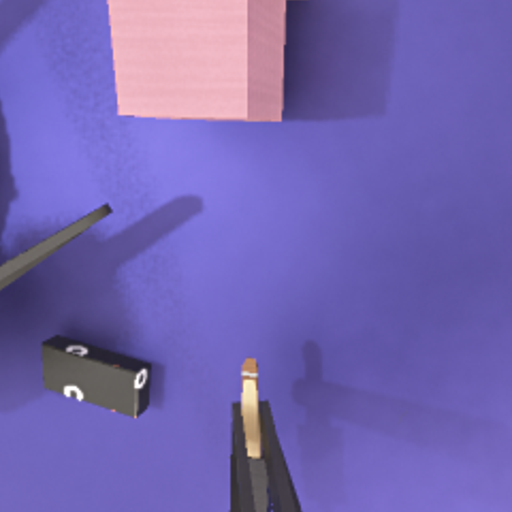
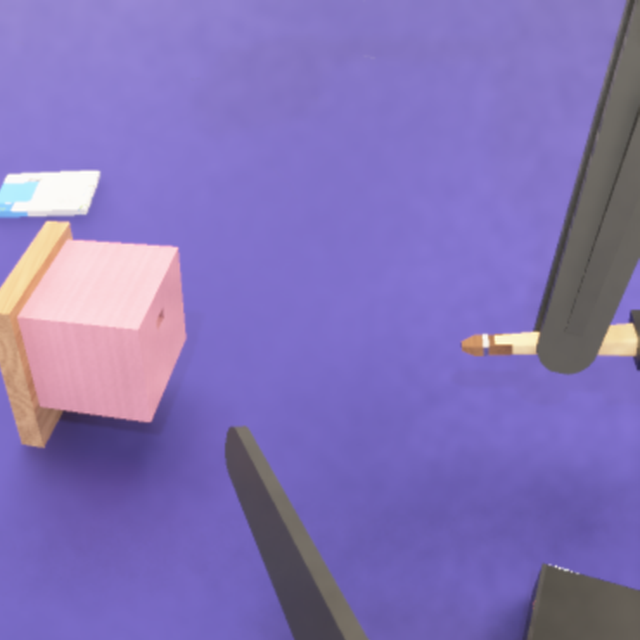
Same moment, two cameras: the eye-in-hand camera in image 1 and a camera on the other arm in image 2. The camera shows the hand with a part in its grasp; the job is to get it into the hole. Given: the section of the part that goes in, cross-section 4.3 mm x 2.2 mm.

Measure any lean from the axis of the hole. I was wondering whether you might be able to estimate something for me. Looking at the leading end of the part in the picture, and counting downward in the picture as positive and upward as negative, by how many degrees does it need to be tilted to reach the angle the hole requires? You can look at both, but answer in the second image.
-8°
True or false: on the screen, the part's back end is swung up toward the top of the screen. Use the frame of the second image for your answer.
True
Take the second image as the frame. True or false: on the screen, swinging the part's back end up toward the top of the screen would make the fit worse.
True
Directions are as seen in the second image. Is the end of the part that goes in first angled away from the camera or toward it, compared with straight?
away
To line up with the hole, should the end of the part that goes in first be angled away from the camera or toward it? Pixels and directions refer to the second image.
toward
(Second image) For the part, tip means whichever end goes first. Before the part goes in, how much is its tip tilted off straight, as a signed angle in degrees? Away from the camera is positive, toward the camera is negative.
+2°
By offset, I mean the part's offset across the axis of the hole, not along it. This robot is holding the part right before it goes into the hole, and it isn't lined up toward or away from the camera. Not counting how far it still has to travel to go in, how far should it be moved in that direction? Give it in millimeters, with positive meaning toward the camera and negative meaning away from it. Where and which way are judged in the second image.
+14 mm
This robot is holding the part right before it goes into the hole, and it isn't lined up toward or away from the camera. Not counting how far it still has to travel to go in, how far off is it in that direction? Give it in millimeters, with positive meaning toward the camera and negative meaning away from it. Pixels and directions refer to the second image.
-14 mm
